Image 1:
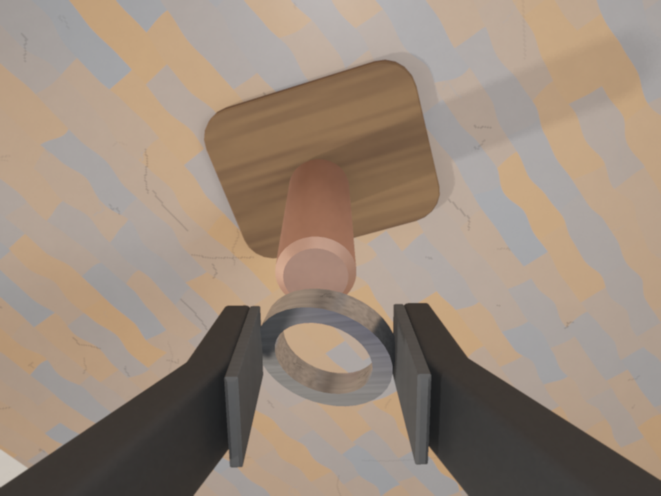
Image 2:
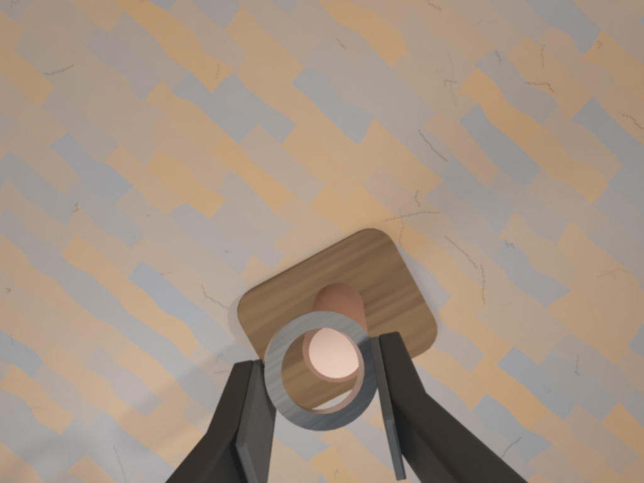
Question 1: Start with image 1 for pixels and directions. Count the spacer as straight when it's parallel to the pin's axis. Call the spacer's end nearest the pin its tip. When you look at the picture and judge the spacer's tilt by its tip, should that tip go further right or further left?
The tip should go further left.
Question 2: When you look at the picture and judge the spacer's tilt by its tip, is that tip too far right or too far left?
The tip is too far right.
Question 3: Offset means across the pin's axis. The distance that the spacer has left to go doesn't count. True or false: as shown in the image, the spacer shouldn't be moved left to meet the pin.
False
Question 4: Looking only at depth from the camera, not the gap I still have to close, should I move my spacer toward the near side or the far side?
Toward the near side.
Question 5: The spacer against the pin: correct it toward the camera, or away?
toward the camera
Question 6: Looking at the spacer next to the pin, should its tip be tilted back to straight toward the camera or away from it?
Its tip should be tilted back away from the camera.
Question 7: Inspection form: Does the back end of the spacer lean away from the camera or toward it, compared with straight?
The back end leans 10.1° away from the camera.
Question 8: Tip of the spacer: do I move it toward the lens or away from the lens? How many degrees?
Away from the lens, 10.1°
